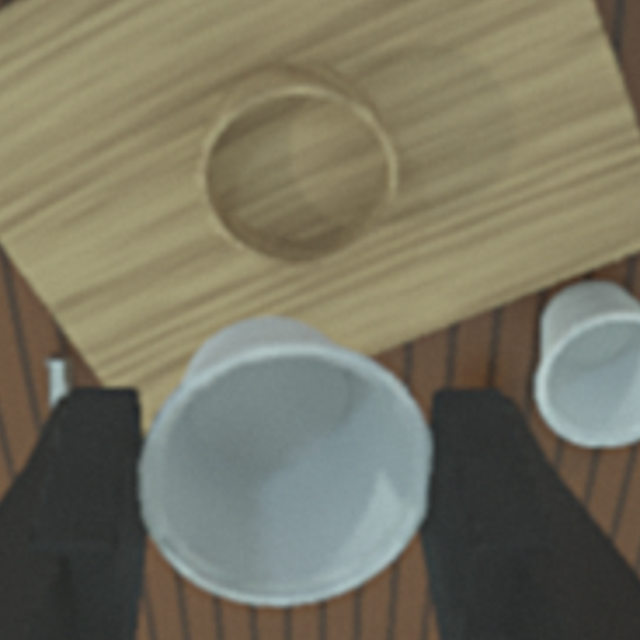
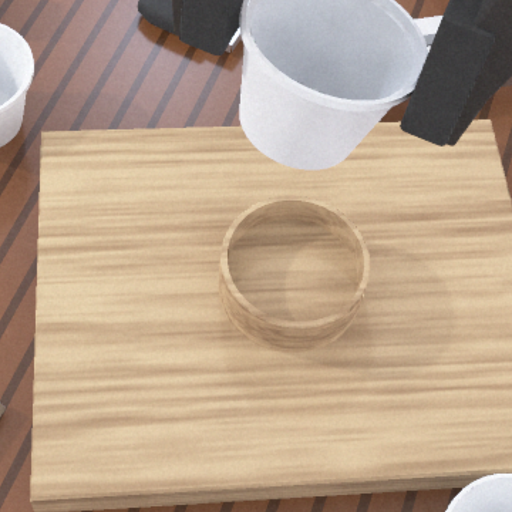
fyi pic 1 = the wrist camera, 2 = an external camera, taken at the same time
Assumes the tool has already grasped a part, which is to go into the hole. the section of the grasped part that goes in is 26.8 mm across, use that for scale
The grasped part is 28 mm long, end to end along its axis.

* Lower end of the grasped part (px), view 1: x=267, y=396
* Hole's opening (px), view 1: x=297, y=180
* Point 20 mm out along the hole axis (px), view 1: x=298, y=221
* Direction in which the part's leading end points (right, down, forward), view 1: [-0.08, -0.50, 0.86]
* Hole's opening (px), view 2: x=295, y=258
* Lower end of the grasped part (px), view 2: x=297, y=123
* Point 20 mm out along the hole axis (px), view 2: x=304, y=222
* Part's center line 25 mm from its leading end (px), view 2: x=332, y=42
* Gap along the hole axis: 69.7 mm
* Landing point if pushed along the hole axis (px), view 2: x=270, y=270
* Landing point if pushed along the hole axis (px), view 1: x=273, y=208

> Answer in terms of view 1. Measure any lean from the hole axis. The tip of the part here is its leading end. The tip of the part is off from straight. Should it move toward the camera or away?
toward

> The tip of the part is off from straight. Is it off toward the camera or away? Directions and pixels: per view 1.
away

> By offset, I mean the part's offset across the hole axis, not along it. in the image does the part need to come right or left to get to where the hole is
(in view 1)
right

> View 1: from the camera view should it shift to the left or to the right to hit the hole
to the right

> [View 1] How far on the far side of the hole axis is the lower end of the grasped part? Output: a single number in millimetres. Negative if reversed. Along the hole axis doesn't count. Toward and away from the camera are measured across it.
6.5

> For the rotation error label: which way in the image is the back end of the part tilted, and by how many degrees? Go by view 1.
Right, 6.9°

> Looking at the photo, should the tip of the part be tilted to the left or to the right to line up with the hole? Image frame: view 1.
To the right.
